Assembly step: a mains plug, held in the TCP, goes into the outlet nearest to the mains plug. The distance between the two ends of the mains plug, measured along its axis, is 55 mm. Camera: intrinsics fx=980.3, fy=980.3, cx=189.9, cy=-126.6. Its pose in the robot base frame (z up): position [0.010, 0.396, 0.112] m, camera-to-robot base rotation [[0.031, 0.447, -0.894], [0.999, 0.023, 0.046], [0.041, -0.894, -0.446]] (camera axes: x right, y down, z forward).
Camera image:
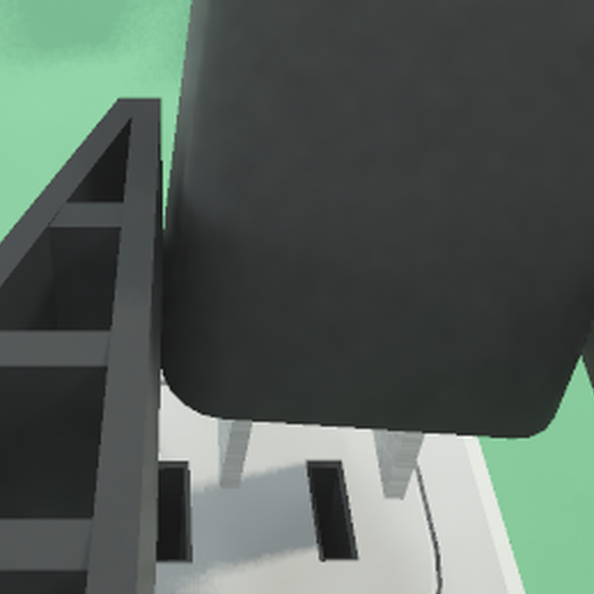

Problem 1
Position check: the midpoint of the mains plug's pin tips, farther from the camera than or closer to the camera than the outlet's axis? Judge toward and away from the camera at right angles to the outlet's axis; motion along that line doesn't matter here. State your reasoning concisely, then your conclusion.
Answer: Tip at (306, 456), outlet at (251, 508)
Gap along the axis ≈ 3.9 mm
Pushed straight in, it lands at (302, 486)
Its miss has a component of 33.7 px farther from the camera
Scale that way ≈ 12.43 px/mm
Offset = 33.7 / 12.43 = 2.7 mm
Answer: farther

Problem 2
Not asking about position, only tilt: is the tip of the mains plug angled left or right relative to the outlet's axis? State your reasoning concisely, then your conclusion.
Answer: Tip at (306, 456)
30 mm back along its center line: (378, 170)
If it were straight, that would be at (349, 169)
The difference has a component of 28.7 px right
At about 15.57 px/mm, that's 28.7 / 15.57 = 1.8 mm
Its upper end leans asin(1.8 / 30) = 3° that way, so its tip points left
Answer: left

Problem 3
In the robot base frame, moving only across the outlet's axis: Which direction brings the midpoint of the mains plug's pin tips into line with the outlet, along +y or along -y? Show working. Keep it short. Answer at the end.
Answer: Move right ≈ -3.7 mm, along [0.24, 0.97, 0.00]
Move farther from the camera ≈ -2.7 mm, along [-0.97, 0.24, 0.00]
y: -3.7 × 0.97 + -2.7 × 0.24 = -4.2 mm
Answer: -y

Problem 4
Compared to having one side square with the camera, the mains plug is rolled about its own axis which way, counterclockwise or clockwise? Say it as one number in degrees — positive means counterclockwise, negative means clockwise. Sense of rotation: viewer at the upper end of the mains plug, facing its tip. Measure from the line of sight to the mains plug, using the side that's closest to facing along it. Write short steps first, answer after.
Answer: Across its tip, its midline runs from (217, 450) to (394, 462)
Square to the camera, that would run from (222, 422) to (395, 491)
So it's rolled about 19° counterclockwise
Answer: 19

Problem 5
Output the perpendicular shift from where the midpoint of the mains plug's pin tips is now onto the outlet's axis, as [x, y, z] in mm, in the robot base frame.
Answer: [1.7, -4.3, 0.0]

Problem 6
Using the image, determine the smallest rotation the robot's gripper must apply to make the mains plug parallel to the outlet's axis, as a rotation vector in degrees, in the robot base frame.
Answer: [4, 0, 0]

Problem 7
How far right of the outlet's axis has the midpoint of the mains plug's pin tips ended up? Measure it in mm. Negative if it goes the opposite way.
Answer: 3.7

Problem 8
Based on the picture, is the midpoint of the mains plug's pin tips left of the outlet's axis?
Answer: no

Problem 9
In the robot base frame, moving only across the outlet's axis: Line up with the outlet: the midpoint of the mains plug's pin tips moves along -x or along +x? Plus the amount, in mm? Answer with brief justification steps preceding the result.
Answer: Move right ≈ -3.7 mm, along [0.24, 0.97, 0.00]
Move farther from the camera ≈ -2.7 mm, along [-0.97, 0.24, 0.00]
x: -3.7 × 0.24 + -2.7 × -0.97 = 1.7 mm
Answer: +x, 1.7 mm

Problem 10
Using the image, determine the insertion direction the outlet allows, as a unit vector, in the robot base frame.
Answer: [0.00, 0.00, -1.00]

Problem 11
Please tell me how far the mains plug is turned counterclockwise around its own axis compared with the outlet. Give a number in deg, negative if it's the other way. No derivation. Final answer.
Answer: -2

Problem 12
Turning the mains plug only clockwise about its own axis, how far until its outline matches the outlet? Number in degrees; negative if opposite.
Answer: -2
